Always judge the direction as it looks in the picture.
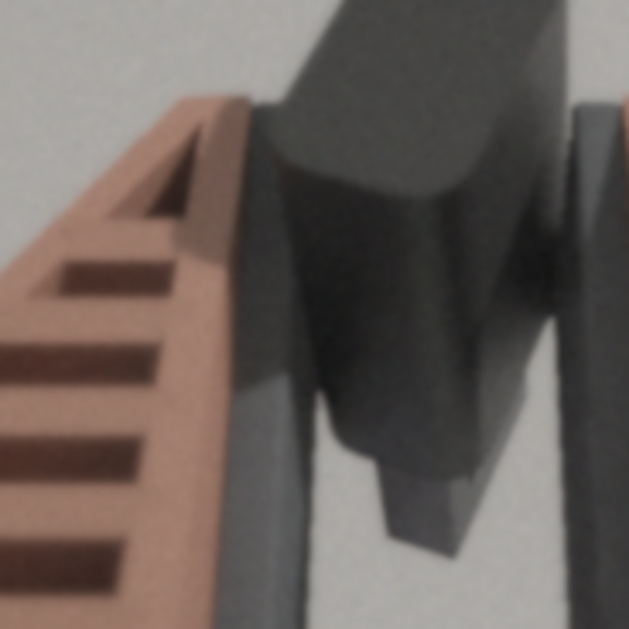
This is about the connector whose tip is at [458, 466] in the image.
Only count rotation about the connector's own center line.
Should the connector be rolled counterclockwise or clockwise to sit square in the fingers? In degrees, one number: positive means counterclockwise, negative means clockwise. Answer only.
22
